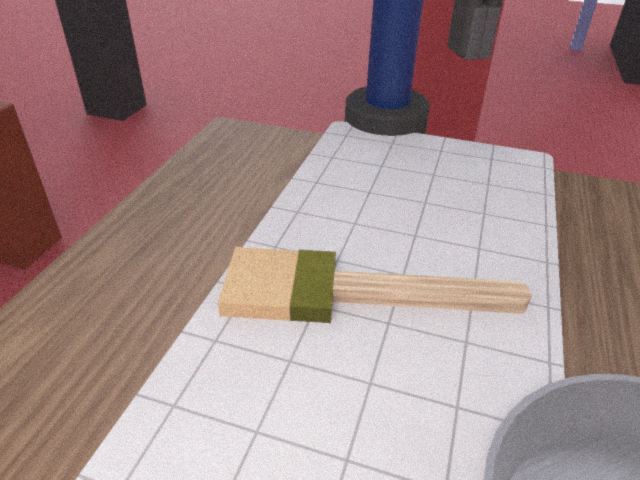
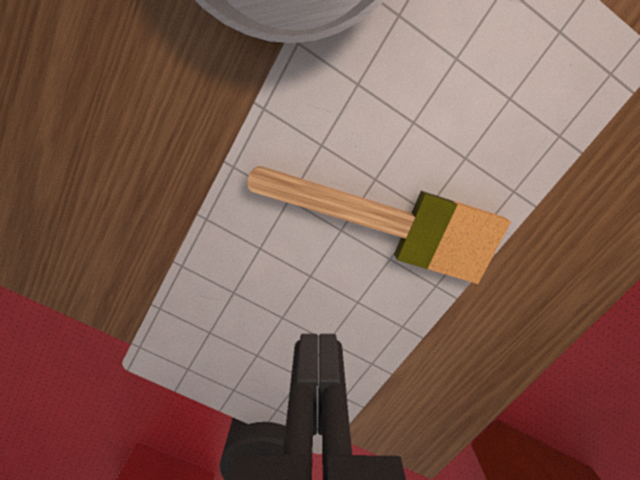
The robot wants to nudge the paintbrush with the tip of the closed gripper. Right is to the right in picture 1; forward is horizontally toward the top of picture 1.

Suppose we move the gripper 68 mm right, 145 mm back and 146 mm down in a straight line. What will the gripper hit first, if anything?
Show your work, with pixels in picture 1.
Path of the gripper's tip: (468, 52) to (620, 463)
Height above the table: 154 mm to 8 mm
After 172 mm, a finger hits the pan at (589, 376).
Answer: The pan
